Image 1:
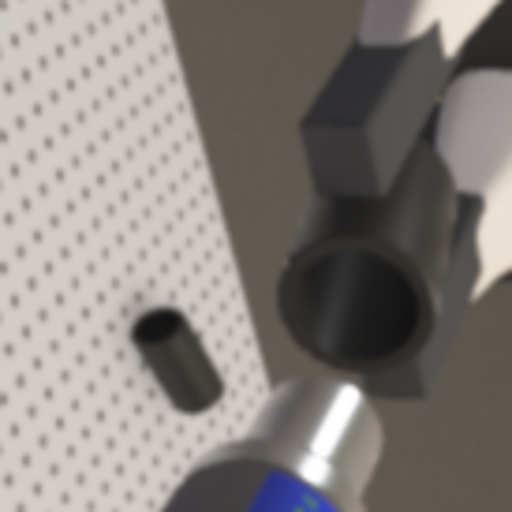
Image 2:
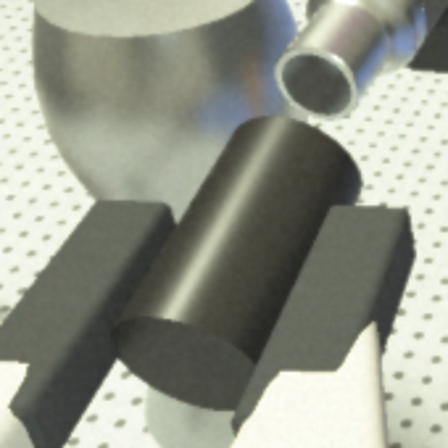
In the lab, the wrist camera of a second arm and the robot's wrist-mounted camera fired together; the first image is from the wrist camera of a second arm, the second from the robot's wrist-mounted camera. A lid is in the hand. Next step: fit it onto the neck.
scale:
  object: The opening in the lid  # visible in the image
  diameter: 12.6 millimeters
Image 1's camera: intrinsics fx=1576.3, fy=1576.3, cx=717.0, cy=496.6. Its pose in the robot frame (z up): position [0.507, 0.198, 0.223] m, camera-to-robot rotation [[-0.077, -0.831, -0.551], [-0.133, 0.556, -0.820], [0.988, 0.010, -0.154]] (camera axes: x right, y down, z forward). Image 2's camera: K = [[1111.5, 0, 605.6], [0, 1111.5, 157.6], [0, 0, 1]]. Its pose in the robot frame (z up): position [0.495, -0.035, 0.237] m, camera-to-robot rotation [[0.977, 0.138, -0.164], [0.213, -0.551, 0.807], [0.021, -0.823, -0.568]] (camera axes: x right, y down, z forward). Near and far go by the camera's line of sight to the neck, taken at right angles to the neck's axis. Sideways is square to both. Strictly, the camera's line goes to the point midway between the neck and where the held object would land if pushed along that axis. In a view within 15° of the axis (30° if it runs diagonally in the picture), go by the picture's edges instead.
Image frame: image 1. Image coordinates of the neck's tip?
(322, 428)
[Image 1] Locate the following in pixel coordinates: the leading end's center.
(357, 307)
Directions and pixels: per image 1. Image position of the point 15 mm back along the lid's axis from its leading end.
(374, 243)
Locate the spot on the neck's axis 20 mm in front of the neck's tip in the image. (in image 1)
(375, 329)
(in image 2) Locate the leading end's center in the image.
(297, 164)
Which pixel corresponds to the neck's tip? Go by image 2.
(316, 85)
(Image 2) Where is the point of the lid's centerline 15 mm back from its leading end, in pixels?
(244, 263)
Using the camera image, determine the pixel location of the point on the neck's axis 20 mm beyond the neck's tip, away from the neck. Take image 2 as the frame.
(244, 181)
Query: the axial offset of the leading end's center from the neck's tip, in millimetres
16 mm
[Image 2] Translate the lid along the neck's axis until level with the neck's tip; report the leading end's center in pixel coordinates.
(351, 89)
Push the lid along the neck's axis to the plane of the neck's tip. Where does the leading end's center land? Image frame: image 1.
(312, 385)
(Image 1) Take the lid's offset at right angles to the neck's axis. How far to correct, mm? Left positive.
-3 mm
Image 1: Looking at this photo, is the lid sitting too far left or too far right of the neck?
It's sitting too far left.
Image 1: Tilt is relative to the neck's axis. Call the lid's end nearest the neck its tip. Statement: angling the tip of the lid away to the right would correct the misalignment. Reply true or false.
false
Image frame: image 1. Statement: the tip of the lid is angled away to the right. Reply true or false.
true
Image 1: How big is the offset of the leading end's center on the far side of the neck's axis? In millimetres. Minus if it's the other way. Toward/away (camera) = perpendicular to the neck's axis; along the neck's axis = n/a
-4
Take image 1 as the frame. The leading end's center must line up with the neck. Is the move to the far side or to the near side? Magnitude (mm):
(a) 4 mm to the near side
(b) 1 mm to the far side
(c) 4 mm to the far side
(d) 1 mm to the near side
c
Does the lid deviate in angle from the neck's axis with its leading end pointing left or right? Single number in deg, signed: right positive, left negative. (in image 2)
-5
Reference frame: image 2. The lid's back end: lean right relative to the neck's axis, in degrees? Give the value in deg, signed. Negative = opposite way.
5
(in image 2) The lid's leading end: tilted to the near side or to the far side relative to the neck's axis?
Near side
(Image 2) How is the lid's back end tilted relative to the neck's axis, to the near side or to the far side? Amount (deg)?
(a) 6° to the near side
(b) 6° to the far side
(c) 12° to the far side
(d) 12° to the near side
b
